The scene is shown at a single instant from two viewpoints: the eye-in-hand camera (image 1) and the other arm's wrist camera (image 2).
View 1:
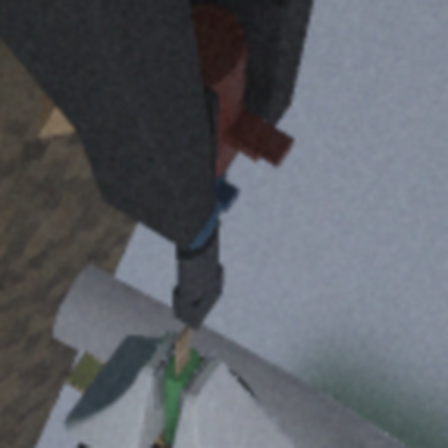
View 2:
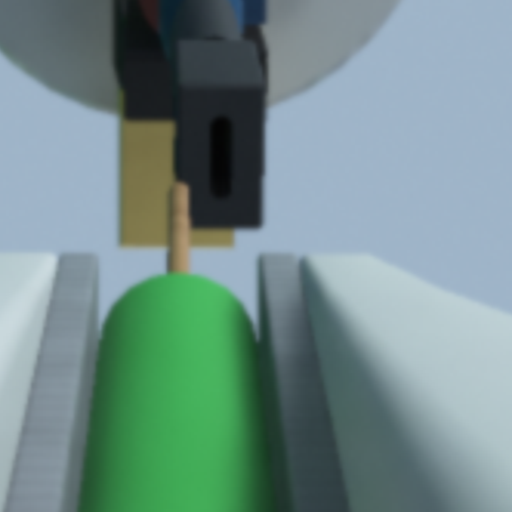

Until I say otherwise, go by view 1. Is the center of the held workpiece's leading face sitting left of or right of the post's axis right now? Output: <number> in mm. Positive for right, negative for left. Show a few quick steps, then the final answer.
Leading end at (198, 304), post at (183, 332)
Gap along the axis ≈ 20.4 mm
Pushed straight on, it lands at (195, 336)
Its miss has a component of 12.5 px right
Scale that way ≈ 4.15 px/mm
Offset = 12.5 / 4.15 = 3.0 mm
So: 3.0
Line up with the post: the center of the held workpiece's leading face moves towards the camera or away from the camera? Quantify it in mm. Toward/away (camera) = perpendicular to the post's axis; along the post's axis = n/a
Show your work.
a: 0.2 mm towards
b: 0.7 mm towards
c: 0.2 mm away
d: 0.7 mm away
View 1: leading end at (198, 304), post at (183, 332)
View 2: leading end at (221, 157), post at (178, 229)
Let g be the gap along the axis, d the offset away from view 1's camera, and s the offset to the right in view 1
s ≈ 3.0 mm
In view 1 it looks 6.2 mm out along the axis: 0.34 g + 0.94 d - 0.02 s = 6.2
In view 2 it looks 5.0 mm out along the axis: 0.29 g - 0.82 d - 0.49 s = 5.0
Solving: g = 20.3 mm, d = -0.7 mm
So: d
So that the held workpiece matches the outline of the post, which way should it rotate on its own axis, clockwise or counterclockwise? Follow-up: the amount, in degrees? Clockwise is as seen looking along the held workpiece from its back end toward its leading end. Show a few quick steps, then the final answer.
Across its leading end, its midline runs from (186, 297) to (210, 311)
Matched to the post, that would run from (186, 297) to (210, 311)
So it's rolled about 0°
So: 0 degrees
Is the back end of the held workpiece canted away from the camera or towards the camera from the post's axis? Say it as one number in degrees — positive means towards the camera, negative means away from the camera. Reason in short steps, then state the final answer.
Leading end at (198, 304)
50 mm back along its center line: (197, 199)
If it were straight, that would be at (206, 196)
The difference has a component of 4.1 px towards the camera
At about 5.27 px/mm, that's 4.1 / 5.27 = 0.8 mm
Its back end leans asin(0.8 / 50) = 1° that way, so its leading end points away from the camera
So: 1
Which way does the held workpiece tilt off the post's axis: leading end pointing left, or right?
right
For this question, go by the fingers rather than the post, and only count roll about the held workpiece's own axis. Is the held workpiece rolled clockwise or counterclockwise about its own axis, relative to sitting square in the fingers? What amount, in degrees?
0 degrees
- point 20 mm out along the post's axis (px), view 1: (184, 301)
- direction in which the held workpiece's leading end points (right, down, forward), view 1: [0.02, 0.27, 0.96]
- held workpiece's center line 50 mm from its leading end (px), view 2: (200, 16)
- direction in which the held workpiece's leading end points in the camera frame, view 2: [0.03, 0.20, -0.98]
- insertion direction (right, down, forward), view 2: [0.01, 0.17, -0.99]
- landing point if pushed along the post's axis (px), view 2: (228, 243)
